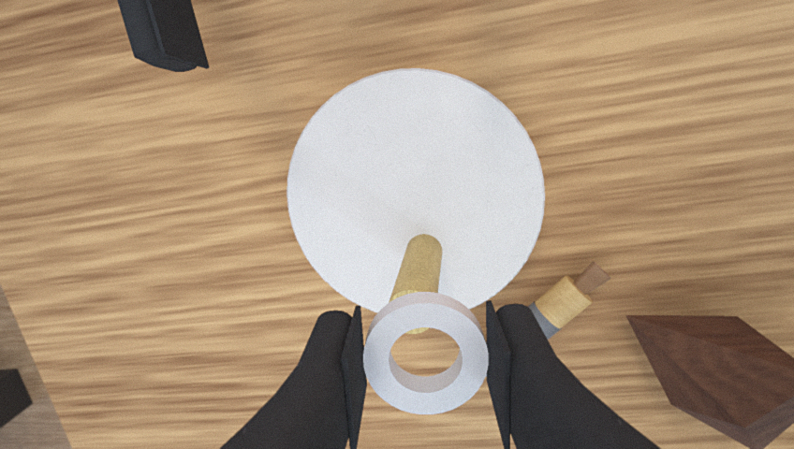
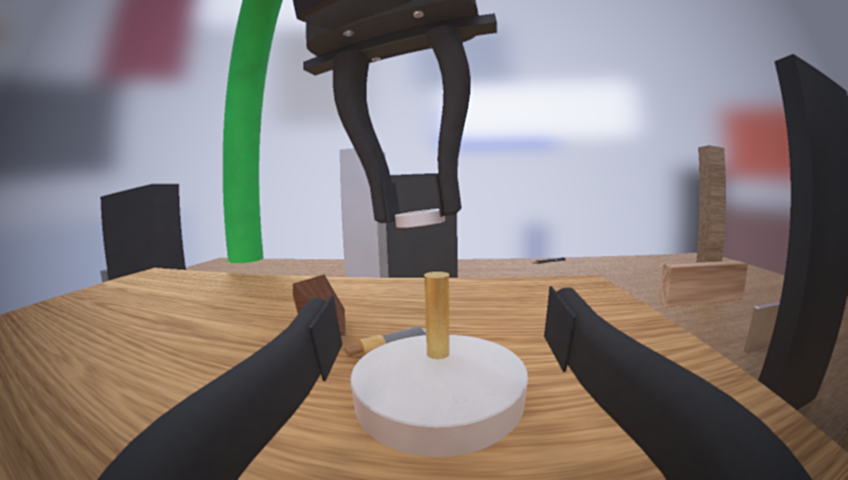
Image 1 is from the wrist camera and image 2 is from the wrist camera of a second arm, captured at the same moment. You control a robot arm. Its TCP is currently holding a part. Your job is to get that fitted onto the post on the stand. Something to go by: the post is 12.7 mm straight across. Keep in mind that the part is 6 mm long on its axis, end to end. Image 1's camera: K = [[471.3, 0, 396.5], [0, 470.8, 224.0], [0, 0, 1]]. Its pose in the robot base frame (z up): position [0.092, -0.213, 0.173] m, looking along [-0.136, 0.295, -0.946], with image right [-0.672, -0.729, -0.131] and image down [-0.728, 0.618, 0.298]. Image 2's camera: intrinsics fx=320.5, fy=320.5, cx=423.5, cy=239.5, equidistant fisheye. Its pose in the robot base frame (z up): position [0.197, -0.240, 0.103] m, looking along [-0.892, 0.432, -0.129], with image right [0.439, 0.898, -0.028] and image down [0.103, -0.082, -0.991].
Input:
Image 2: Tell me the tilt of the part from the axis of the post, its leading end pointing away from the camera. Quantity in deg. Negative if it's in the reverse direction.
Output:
+1
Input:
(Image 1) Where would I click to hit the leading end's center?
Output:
(424, 345)
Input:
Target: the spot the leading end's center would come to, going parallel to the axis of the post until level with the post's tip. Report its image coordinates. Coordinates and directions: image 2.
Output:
(422, 277)
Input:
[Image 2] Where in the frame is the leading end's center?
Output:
(420, 223)
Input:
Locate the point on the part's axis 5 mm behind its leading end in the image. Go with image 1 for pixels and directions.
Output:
(425, 359)
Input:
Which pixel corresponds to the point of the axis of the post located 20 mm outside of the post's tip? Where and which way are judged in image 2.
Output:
(435, 235)
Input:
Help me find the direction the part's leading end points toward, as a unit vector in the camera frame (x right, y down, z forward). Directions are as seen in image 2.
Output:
[0.13, 0.98, 0.14]
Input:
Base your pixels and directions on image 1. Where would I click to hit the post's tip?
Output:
(411, 312)
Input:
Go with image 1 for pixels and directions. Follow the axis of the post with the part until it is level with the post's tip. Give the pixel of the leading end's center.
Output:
(432, 288)
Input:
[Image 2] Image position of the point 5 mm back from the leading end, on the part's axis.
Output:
(419, 213)
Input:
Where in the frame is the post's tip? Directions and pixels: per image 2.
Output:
(436, 274)
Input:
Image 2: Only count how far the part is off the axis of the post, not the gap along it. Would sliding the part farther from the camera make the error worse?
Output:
No
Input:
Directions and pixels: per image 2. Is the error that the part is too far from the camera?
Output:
No
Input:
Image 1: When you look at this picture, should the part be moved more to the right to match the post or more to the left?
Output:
left
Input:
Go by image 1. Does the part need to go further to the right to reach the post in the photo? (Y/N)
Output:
N
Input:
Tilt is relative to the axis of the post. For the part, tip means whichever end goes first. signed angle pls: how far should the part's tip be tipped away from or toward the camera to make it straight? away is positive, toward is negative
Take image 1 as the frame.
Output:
-3°
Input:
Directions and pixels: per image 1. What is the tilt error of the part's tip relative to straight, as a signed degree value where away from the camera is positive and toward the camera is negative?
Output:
+3°
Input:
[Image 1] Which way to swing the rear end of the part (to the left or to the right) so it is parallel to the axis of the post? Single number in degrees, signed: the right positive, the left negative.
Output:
-5
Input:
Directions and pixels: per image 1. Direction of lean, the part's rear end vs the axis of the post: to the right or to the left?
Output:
Right
